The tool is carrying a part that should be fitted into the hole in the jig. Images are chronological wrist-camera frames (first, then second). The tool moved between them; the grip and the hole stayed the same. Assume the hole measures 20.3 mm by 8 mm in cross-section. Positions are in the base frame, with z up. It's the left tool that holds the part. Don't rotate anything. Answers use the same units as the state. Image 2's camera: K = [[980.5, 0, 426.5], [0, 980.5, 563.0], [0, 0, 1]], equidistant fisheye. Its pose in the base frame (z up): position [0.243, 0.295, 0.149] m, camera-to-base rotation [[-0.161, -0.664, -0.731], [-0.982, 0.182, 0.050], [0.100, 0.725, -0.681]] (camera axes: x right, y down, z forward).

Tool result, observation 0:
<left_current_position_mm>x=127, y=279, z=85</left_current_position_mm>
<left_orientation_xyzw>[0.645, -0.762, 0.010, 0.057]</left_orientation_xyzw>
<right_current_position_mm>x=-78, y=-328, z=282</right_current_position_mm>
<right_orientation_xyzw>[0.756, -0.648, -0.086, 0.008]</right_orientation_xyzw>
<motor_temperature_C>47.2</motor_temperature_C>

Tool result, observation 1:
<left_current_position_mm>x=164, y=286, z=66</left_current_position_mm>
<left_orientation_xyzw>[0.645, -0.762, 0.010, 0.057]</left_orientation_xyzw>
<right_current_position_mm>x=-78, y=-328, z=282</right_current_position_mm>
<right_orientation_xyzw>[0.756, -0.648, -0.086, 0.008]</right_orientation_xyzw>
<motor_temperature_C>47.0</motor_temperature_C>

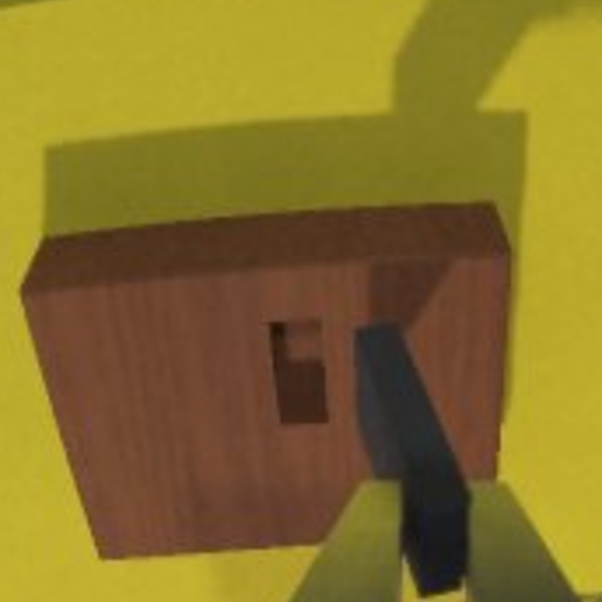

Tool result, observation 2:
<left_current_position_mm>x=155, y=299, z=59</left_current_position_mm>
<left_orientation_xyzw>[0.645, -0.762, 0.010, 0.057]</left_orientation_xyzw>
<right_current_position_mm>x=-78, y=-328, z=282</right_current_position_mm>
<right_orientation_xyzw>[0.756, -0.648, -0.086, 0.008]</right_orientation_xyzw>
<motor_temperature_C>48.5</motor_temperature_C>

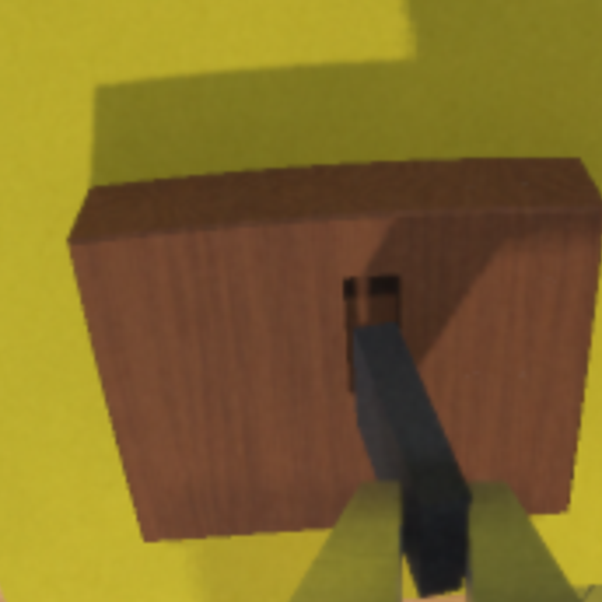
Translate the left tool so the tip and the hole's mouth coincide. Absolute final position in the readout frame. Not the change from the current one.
x=159, y=298, z=56
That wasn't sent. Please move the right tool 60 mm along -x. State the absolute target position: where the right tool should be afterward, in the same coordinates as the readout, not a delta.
x=-138, y=-328, z=282
